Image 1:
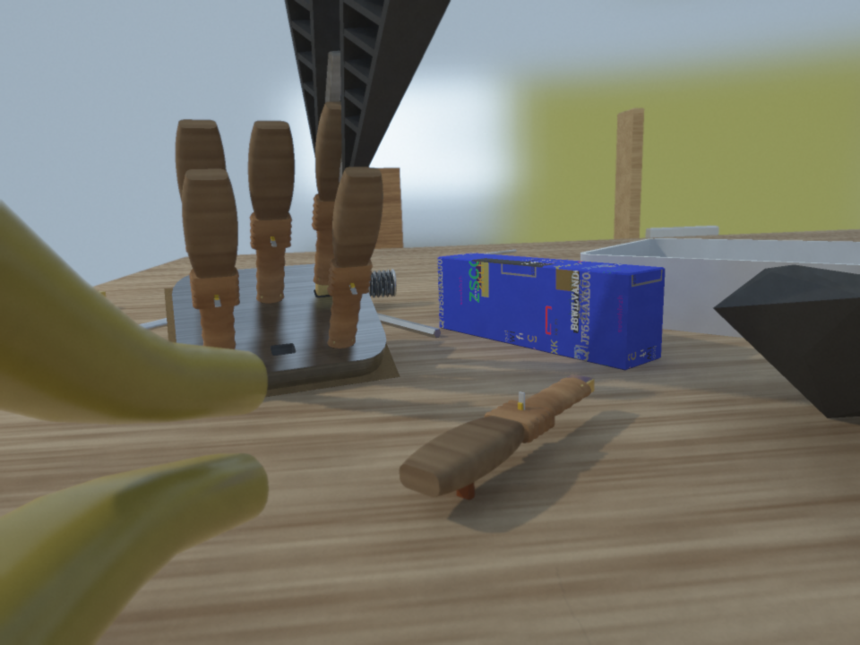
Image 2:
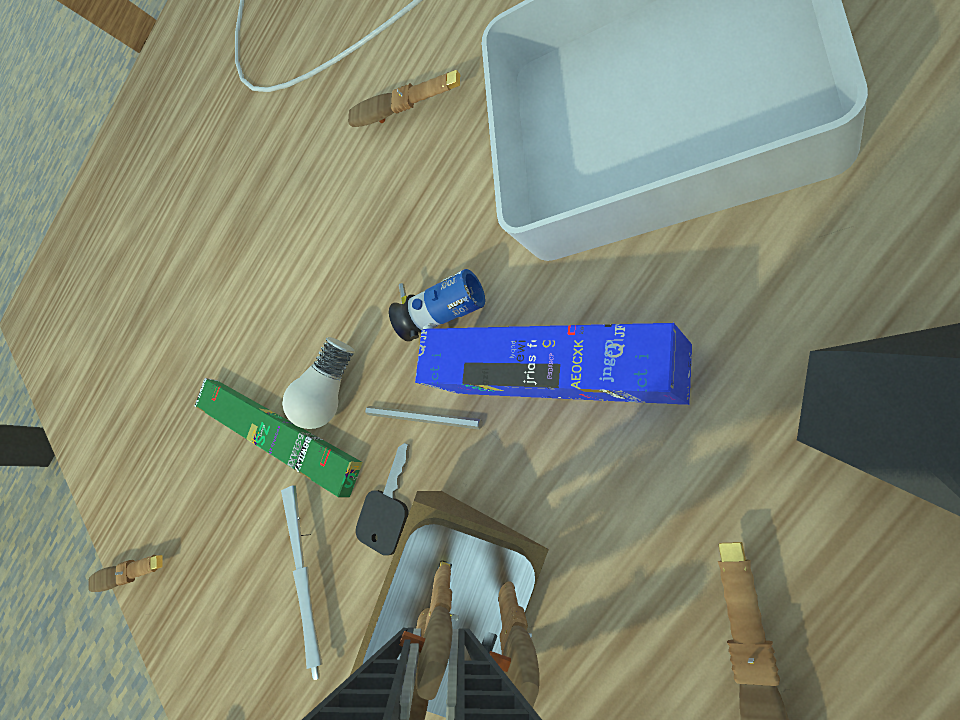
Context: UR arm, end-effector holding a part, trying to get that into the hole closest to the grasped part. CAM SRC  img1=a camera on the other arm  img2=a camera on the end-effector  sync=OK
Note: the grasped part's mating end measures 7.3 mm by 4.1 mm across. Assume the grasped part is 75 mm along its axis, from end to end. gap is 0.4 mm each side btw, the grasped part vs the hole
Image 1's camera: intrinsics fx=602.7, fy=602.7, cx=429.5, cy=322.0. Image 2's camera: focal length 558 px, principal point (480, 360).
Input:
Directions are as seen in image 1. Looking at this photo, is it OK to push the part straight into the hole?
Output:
Yes. It's lined up and straight, so guide it straight in.
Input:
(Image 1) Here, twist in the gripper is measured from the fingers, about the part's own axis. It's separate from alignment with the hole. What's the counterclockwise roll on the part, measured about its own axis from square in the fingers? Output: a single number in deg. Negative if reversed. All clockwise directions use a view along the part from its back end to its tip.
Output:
-19
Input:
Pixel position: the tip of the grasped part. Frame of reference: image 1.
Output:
(325, 291)
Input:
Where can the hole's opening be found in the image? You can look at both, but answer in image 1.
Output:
(324, 292)
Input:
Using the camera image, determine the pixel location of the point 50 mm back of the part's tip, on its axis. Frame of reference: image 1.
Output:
(335, 177)
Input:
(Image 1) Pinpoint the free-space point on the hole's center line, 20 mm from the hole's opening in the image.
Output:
(328, 251)
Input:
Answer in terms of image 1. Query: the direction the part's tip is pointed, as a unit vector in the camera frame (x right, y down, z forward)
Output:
[-0.19, 0.71, 0.67]
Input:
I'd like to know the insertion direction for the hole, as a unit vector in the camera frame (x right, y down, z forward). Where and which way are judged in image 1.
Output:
[-0.19, 0.71, 0.68]
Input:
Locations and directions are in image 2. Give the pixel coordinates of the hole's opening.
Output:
(443, 571)
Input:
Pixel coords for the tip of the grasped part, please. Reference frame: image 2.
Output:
(443, 571)
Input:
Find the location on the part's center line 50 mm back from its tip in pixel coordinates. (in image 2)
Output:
(436, 634)
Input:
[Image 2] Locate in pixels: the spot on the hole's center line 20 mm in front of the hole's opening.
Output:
(441, 592)
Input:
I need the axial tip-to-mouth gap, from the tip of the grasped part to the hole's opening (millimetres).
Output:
0.5 mm
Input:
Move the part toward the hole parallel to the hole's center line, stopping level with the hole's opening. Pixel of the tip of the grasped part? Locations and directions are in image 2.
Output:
(443, 570)
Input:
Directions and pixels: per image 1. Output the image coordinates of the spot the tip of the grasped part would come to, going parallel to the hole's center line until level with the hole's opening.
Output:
(325, 292)
